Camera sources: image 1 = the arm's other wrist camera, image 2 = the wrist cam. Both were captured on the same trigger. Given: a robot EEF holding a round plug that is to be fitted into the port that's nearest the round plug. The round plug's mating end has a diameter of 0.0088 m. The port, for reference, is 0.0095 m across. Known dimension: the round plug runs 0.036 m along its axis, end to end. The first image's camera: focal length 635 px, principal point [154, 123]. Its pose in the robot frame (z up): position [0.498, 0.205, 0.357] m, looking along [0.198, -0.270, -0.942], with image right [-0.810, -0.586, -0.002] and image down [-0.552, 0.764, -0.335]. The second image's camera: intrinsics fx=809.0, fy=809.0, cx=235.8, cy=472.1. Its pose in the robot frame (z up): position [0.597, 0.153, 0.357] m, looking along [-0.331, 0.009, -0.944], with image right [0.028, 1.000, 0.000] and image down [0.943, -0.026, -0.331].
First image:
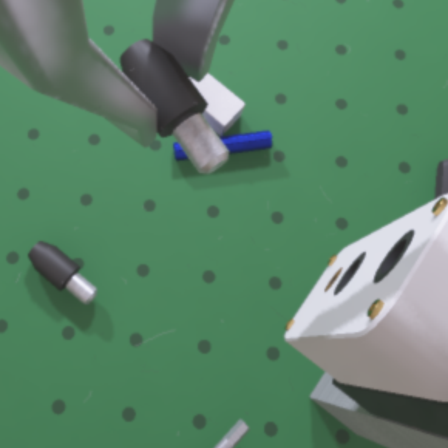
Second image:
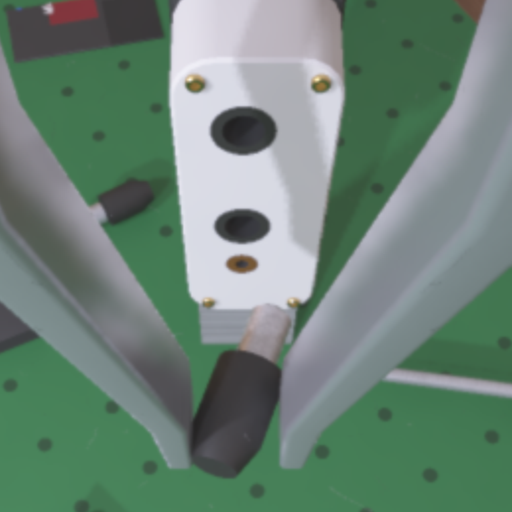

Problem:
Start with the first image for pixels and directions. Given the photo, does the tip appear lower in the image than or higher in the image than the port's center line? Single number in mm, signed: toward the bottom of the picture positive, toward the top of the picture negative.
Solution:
+7

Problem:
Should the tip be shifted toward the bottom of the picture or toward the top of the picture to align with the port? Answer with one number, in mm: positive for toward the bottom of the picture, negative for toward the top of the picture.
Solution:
-7

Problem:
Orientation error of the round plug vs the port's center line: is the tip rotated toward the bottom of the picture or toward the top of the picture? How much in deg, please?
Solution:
Down, 18.4°

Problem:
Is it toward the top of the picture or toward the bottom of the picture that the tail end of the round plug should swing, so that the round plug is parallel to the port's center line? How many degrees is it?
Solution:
Down, 18.4°

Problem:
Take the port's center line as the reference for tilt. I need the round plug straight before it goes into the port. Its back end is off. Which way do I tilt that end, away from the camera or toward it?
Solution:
Toward the camera.

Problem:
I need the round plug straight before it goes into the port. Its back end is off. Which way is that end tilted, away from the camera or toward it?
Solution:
Away from the camera.

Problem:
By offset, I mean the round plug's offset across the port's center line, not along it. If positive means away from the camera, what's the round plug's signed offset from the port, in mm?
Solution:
+1 mm

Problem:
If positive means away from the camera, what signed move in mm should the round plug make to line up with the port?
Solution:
-1 mm
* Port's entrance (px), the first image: [393, 256]
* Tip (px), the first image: [217, 166]
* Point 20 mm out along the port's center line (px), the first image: [317, 202]
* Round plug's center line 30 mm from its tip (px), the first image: [148, 69]
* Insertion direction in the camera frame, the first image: [0.79, 0.57, -0.21]
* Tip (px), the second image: [273, 312]
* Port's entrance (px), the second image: [243, 131]
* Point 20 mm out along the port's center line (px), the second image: [243, 207]
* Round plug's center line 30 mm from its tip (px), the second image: [225, 439]
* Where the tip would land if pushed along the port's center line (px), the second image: [270, 141]
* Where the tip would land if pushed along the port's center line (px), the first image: [374, 280]
